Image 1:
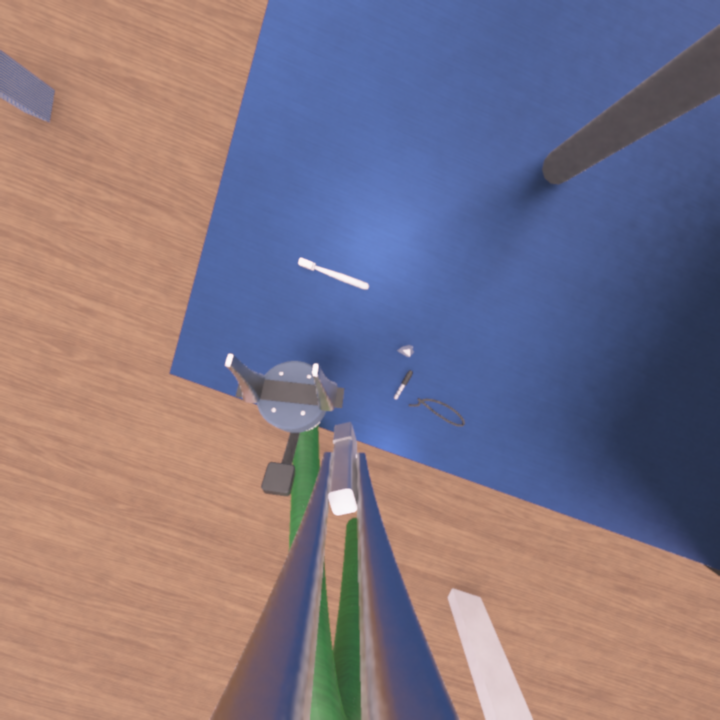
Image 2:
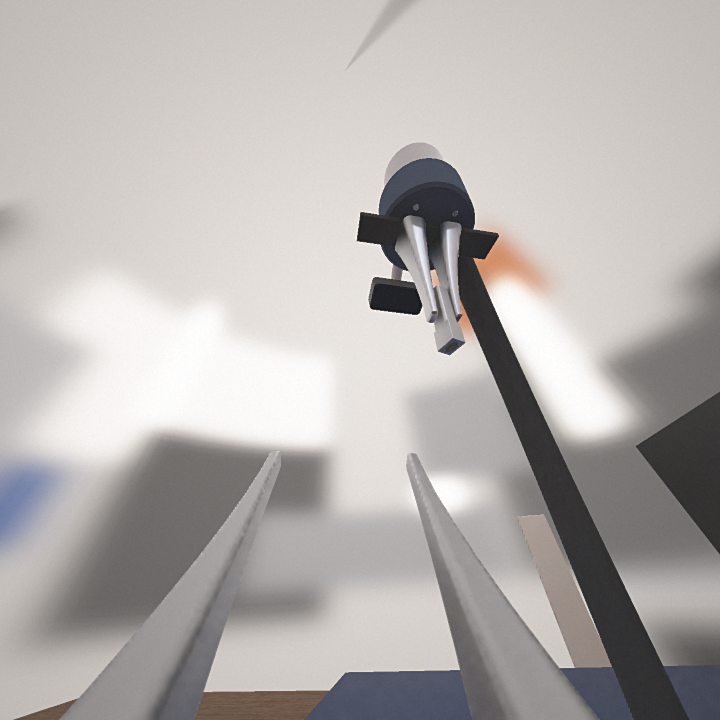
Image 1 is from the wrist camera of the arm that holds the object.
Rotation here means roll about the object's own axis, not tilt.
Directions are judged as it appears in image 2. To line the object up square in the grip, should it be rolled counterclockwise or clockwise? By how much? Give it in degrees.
16.2° counterclockwise
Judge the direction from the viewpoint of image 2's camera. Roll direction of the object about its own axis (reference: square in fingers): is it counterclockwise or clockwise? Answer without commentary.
clockwise
